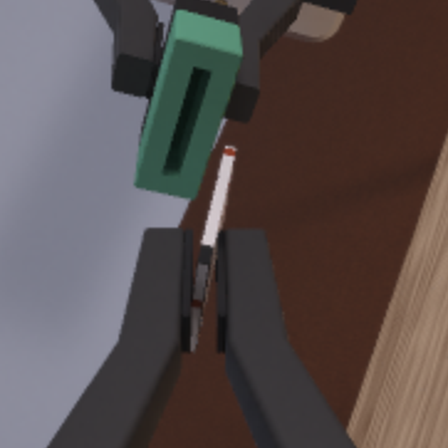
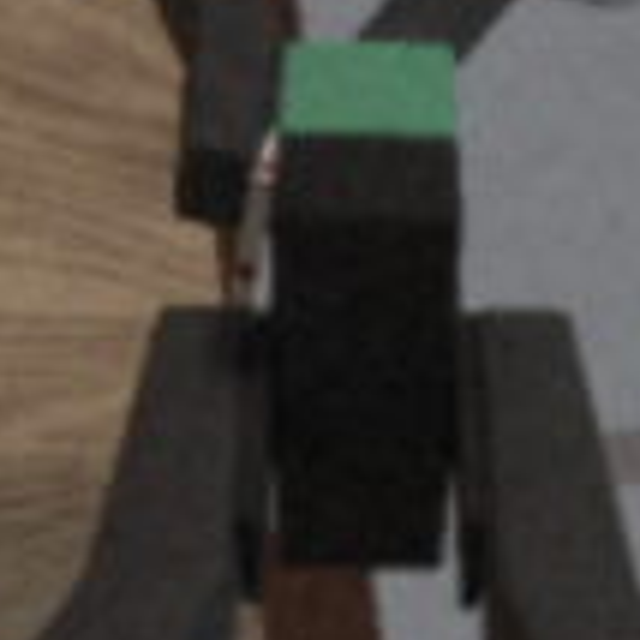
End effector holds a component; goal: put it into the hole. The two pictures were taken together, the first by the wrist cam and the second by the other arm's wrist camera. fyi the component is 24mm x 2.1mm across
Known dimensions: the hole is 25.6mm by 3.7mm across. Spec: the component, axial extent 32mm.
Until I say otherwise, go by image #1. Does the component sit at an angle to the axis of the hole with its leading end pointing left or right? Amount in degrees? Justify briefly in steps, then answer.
Leading end at (223, 192)
30 mm back along its center line: (198, 301)
If it were straight, that would be at (228, 292)
The difference has a component of 30.2 px left
At about 5.74 px/mm, that's 30.2 / 5.74 = 5.3 mm
Its tail end leans asin(5.3 / 30) = 10° that way, so its leading end points right
Answer: right, 10°

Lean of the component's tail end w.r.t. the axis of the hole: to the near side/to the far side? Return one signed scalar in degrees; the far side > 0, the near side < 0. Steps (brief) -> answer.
If it were straight, the component would be seen about 35° from end-on
It's seen about 41° from end-on
Its tail end leans 41 - 35 = 6° to the far side, so its leading end points to the near side
Answer: 6

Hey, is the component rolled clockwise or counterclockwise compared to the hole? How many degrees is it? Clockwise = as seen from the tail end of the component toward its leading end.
counterclockwise, 9°

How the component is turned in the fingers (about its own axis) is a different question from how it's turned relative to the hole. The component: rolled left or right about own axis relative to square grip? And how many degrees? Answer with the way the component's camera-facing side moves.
right, 6°

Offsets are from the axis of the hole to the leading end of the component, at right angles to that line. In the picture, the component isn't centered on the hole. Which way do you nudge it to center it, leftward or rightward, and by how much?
Leftward, 7.5 mm

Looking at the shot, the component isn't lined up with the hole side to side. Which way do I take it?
Left

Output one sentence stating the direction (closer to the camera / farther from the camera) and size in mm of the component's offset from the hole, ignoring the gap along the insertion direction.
The component is 13.5 mm farther from the camera.
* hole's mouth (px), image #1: (185, 125)
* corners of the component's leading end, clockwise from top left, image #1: (225, 145), (236, 147), (221, 234), (211, 232)
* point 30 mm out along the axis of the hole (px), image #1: (183, 215)
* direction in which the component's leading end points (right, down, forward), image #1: [0.15, -0.65, 0.75]
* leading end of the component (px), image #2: (243, 292)
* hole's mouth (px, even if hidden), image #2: (365, 222)
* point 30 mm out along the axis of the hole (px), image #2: (367, 49)
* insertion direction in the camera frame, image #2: [-0.01, 0.58, -0.81]
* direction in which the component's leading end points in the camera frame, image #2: [-0.15, 0.46, -0.87]
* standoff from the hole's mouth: 4.2 mm
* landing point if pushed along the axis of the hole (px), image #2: (240, 320)
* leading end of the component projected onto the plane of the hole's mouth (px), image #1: (222, 180)

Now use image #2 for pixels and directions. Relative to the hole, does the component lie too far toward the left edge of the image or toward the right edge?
It lies too far toward the left edge.

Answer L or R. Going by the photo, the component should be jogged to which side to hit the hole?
R
